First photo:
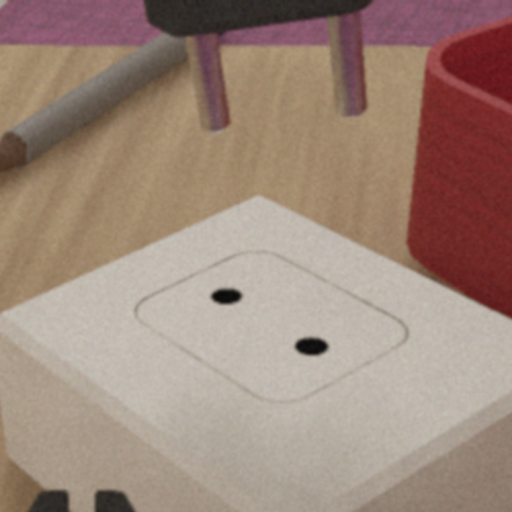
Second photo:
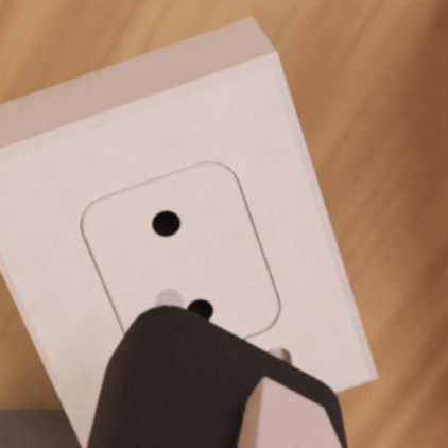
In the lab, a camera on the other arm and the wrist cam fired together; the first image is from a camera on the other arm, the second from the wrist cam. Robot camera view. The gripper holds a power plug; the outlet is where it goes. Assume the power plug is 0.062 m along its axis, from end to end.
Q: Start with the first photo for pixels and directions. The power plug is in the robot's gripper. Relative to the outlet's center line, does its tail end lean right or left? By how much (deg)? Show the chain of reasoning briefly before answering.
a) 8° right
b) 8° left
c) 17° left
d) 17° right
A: Tip at [283, 120]
10 mm back along its center line: [274, 51]
If it were straight, that would be at [285, 50]
The difference has a component of 10.4 px left
At about 7.47 px/mm, that's 10.4 / 7.47 = 1.4 mm
Its tail end leans asin(1.4 / 10) = 8° that way, so its tip points right
Answer: b
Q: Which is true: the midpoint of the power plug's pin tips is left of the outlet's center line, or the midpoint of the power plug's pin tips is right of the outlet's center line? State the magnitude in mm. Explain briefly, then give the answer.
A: Tip at [283, 120], outlet at [267, 320]
Gap along the axis ≈ 29.8 mm
Pushed straight in, it lands at [277, 300]
Its miss has a component of 9.4 px right
Scale that way ≈ 6.5 px/mm
Offset = 9.4 / 6.5 = 1.4 mm
Answer: 1.4 mm right
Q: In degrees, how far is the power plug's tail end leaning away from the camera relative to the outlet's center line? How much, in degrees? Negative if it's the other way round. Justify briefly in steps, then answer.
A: If it were straight, the power plug would be seen about 65° from end-on
It's seen about 65° from end-on
Its tail end leans 65 - 65 = 0°
Answer: 0
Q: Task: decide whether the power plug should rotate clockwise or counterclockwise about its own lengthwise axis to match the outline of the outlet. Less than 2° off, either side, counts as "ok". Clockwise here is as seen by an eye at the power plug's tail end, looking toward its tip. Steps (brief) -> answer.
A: Across its tip, its midline runs from [202, 129] to [367, 110]
Matched to the outlet, that would run from [228, 103] to [342, 139]
So it's rolled about 42° counterclockwise
Answer: clockwise
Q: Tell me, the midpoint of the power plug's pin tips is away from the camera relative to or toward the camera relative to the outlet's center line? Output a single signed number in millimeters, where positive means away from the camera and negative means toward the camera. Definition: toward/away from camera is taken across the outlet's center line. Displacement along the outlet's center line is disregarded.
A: 5.6
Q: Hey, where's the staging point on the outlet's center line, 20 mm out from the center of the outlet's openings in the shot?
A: [270, 202]
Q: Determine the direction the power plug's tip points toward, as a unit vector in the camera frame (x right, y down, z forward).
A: [0.22, 0.73, 0.64]
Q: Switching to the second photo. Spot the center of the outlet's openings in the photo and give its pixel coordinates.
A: [183, 268]
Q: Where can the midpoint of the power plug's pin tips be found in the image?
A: [224, 329]
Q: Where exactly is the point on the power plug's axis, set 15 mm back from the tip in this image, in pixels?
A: [223, 381]
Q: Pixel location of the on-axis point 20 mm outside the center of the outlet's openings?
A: [193, 324]
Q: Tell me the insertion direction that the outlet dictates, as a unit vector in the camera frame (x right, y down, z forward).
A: [-0.10, -0.35, 0.93]
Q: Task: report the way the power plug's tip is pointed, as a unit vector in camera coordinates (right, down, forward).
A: [0.04, -0.31, 0.95]
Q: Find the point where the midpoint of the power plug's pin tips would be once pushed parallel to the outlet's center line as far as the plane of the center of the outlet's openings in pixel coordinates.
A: [203, 245]
